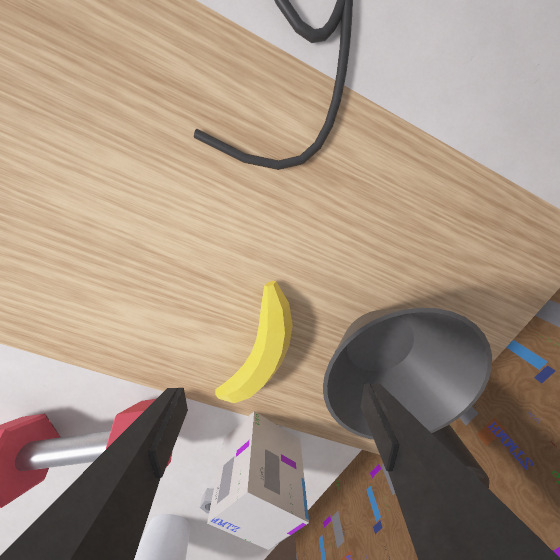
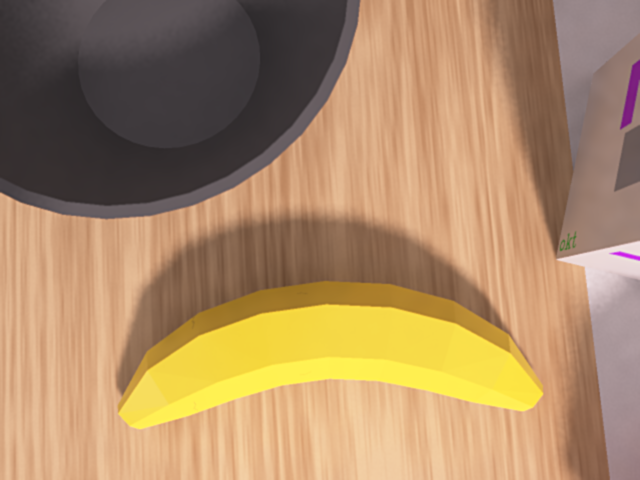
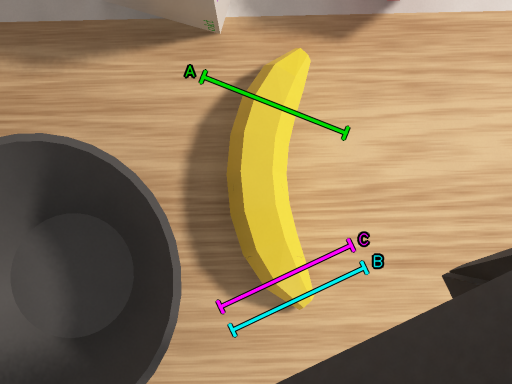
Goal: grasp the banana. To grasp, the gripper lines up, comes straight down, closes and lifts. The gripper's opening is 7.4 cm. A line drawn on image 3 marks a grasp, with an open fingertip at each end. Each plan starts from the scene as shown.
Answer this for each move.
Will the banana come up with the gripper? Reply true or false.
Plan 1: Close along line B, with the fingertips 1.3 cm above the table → false
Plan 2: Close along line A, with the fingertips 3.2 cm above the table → false
